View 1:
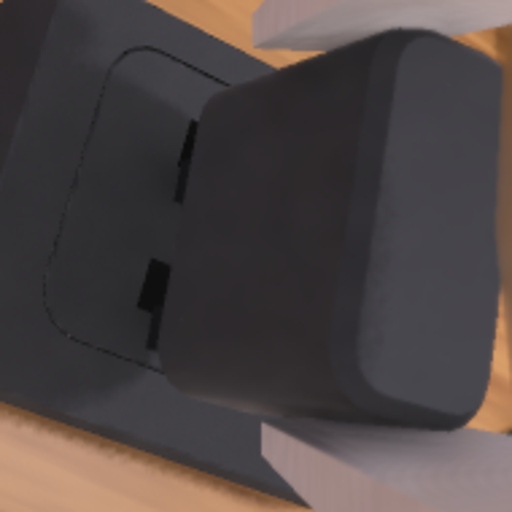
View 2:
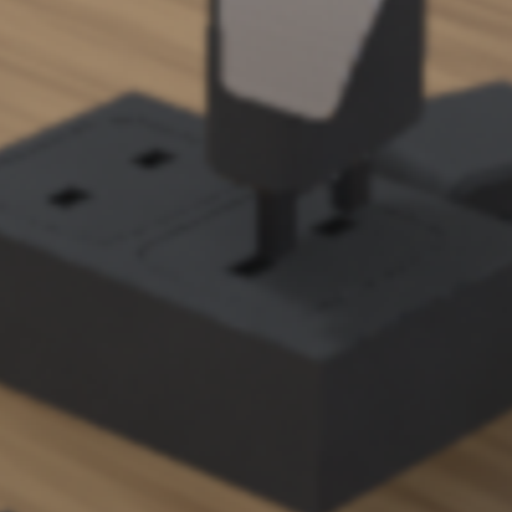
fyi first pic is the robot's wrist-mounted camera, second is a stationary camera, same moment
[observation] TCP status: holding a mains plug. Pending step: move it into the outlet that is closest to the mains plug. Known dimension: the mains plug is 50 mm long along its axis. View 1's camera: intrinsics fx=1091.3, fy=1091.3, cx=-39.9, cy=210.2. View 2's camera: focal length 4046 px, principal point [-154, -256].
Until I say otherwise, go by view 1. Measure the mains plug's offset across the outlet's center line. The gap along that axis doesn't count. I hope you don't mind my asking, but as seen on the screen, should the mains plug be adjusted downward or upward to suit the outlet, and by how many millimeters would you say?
Upward, 5.7 mm

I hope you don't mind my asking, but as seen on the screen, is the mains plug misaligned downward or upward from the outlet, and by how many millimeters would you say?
Downward, 5.7 mm

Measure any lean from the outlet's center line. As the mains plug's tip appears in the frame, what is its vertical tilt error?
Tip tilted down

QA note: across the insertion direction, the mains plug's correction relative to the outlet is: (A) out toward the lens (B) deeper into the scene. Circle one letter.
B

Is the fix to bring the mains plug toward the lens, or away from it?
Away from the lens, 2.0 mm.

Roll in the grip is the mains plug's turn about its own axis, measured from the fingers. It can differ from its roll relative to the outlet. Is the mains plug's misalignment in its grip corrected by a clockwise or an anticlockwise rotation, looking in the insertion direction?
Anticlockwise

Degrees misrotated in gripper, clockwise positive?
+17°

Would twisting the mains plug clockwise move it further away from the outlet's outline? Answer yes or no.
No

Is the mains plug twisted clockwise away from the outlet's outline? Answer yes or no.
No

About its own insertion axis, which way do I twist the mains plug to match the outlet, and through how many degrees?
Clockwise, through 5 degrees.
